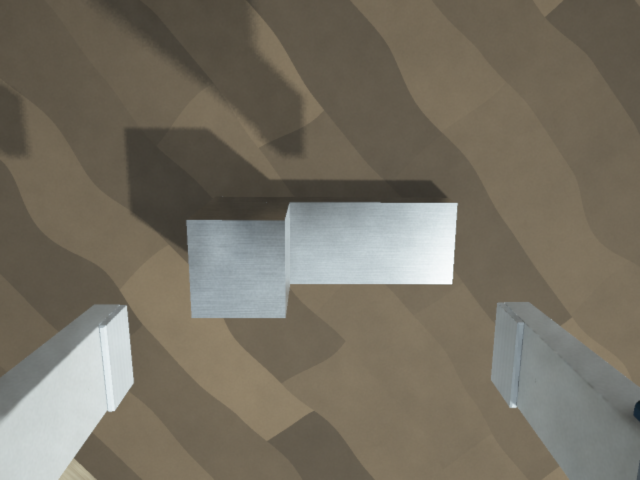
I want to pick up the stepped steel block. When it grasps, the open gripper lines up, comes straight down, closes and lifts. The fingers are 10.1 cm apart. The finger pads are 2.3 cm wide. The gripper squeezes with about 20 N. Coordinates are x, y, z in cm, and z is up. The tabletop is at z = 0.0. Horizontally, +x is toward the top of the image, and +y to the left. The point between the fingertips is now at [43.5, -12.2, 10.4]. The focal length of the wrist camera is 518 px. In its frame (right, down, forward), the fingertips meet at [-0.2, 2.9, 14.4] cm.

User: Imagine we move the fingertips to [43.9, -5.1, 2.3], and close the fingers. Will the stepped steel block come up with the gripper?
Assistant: No.
